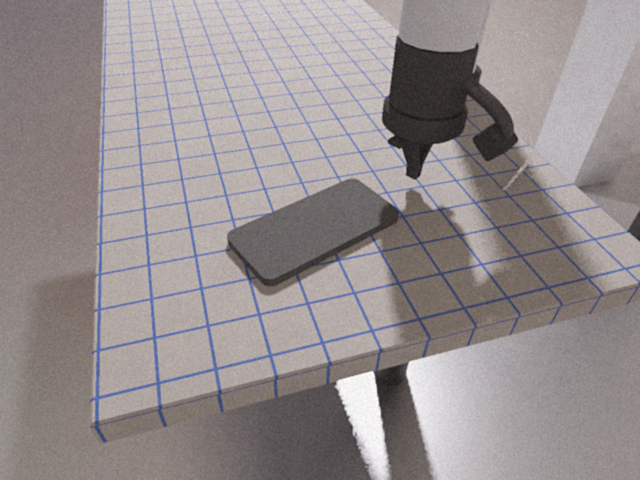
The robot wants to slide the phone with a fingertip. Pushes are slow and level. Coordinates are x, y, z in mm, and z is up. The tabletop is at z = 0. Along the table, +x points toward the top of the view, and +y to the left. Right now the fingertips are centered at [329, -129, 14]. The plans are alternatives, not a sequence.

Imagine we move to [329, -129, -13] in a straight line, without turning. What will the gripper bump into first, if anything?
The table

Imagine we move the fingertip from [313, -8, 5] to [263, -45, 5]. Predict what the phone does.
It slides, and turns clockwise by about 25° (seen from above).

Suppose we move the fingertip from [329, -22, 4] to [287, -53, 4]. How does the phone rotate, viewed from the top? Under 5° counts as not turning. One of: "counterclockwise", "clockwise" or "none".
clockwise
